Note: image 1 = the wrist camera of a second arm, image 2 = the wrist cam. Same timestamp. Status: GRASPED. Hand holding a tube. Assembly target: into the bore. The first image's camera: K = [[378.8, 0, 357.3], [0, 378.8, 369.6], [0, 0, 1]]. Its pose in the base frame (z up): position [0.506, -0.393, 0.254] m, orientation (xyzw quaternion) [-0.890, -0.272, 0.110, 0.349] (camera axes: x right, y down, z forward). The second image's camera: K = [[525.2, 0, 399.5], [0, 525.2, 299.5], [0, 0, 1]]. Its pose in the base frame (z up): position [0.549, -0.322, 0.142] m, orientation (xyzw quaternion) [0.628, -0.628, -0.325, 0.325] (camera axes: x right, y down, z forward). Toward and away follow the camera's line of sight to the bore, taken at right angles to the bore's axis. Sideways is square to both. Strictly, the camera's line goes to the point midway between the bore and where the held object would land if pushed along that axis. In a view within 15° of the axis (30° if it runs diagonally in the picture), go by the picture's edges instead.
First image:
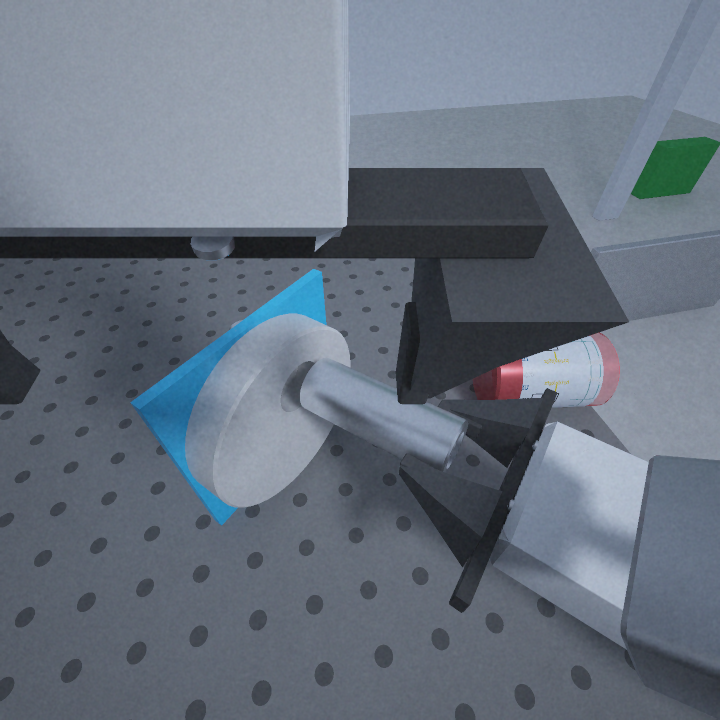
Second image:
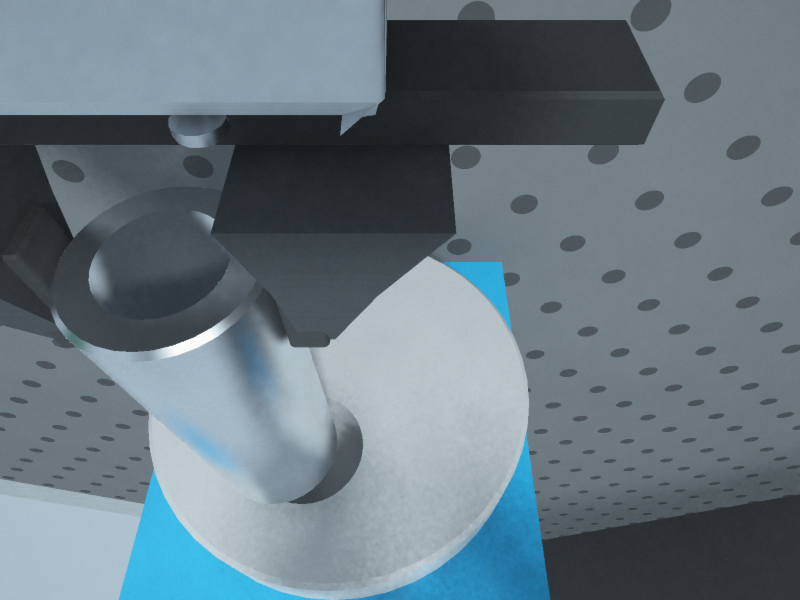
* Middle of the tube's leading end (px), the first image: (317, 383)
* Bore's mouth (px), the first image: (300, 386)
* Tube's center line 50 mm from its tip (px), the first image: (394, 420)
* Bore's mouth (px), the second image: (307, 446)
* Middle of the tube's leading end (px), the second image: (280, 444)
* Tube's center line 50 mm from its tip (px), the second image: (228, 364)
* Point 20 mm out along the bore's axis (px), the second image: (297, 420)
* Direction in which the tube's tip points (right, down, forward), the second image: [0.02, 0.55, 0.84]
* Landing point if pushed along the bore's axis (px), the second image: (285, 454)
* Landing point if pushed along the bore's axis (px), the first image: (306, 377)
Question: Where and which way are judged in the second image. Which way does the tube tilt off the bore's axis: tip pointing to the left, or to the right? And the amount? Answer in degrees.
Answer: Right, 2°
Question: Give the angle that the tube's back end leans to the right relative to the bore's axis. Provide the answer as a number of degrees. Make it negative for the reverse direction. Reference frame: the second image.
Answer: -2
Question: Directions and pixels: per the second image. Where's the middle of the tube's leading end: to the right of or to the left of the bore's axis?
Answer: Left
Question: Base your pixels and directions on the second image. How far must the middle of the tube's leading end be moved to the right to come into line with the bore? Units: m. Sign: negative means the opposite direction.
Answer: 0.007
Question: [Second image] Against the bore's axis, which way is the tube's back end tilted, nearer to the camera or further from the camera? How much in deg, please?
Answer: Nearer, 1°
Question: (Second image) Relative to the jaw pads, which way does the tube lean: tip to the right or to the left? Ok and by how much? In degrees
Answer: Right, 1°
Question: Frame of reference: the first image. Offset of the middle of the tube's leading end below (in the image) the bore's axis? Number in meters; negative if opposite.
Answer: -0.007
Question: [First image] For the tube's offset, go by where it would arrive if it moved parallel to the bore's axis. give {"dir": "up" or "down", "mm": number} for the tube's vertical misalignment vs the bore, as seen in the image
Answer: {"dir": "up", "mm": 7}
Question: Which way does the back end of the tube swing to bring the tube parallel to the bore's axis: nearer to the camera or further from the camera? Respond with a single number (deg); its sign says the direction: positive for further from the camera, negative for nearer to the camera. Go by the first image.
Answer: 1
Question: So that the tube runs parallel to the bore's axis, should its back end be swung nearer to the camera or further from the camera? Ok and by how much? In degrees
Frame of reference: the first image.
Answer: Further, 1°
